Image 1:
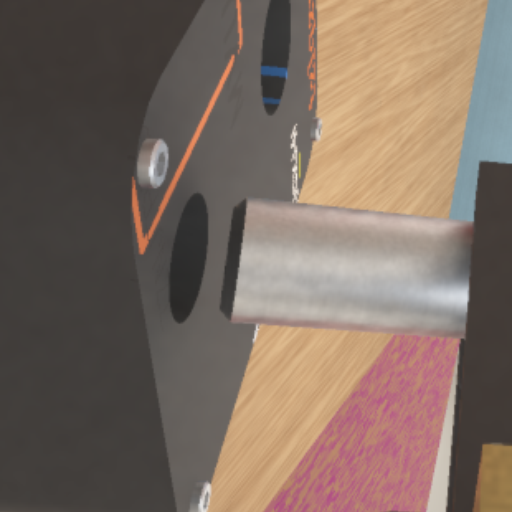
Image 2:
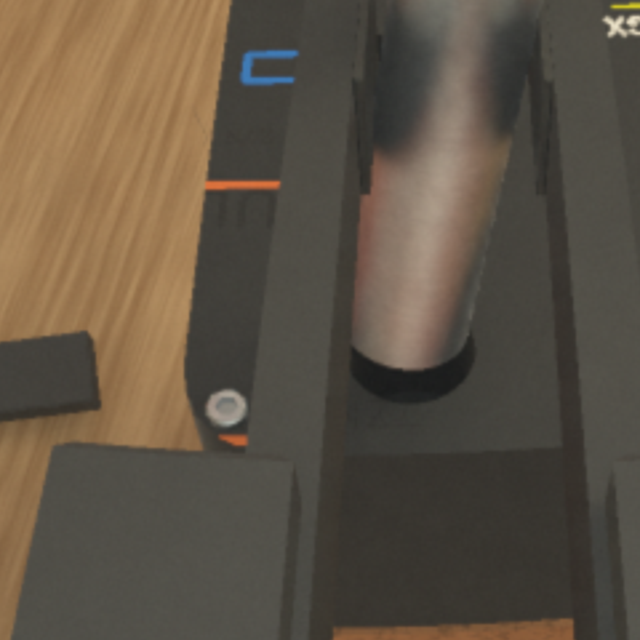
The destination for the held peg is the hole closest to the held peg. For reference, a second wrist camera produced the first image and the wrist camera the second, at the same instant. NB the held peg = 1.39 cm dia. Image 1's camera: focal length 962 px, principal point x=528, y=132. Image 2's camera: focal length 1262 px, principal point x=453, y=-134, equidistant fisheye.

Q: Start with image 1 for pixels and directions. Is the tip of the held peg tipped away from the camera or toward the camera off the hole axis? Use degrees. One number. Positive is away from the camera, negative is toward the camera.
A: -13.3
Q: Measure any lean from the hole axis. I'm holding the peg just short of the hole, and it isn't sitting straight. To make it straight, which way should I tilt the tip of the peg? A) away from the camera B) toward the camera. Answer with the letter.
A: A
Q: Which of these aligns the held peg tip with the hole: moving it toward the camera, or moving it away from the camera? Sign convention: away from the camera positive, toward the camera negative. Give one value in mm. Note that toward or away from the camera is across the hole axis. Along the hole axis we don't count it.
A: 1
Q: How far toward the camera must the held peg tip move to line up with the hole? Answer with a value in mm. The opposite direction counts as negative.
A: -1
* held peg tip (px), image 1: x=226, y=258
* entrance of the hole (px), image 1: x=189, y=257
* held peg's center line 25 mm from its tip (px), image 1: x=445, y=277
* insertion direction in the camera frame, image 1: [-0.99, -0.10, -0.07]
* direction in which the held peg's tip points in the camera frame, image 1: [-0.95, -0.13, -0.29]
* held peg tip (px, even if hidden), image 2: x=402, y=331
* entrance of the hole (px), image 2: x=410, y=350
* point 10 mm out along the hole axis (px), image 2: x=408, y=297
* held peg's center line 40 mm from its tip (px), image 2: x=461, y=23
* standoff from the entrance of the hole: 4 mm
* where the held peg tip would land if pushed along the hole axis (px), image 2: x=404, y=352
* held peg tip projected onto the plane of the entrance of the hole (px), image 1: x=188, y=254
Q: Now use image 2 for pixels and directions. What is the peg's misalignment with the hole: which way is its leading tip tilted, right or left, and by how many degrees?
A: Left, 9.5 degrees
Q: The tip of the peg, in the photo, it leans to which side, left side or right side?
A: left
